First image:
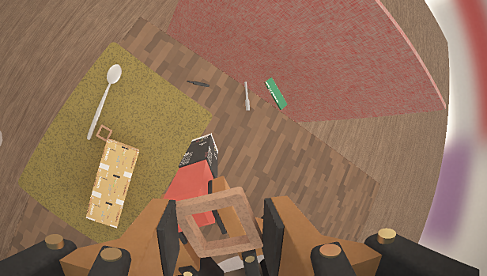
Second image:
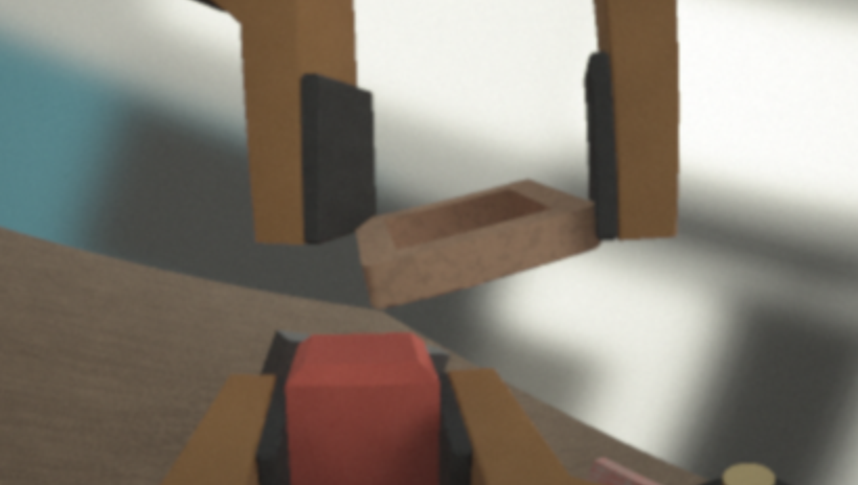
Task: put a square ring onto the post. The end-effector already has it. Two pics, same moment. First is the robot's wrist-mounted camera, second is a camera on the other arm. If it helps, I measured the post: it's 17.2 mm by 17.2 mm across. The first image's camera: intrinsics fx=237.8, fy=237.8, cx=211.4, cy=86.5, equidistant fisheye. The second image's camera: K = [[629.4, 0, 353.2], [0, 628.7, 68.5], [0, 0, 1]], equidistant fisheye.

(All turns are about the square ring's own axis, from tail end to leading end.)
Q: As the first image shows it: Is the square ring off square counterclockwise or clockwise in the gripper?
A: counterclockwise

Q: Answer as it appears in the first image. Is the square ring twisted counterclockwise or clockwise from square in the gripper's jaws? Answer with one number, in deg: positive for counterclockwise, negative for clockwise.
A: +21
